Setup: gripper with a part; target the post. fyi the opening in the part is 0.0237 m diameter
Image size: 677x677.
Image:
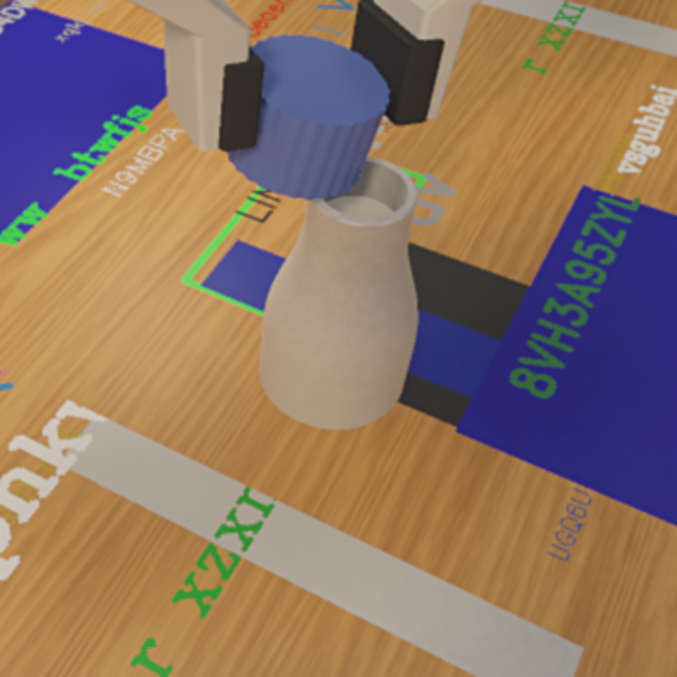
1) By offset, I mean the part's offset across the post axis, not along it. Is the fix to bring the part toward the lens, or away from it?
Toward the lens, 2.4 mm.

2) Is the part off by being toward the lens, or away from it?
Away from the lens, 2.4 mm.

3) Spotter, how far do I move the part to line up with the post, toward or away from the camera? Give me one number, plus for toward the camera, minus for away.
+2.4 mm

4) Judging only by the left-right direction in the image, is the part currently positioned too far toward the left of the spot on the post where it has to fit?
Yes

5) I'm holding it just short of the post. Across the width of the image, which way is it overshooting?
To the left.

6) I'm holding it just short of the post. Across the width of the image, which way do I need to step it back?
To the right.

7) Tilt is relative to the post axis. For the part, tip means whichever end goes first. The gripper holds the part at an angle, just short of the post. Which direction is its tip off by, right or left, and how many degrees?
Left, 10 degrees

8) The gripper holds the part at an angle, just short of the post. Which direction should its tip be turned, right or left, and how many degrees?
Right, 10 degrees

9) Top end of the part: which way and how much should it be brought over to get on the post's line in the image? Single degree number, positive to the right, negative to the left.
-10°
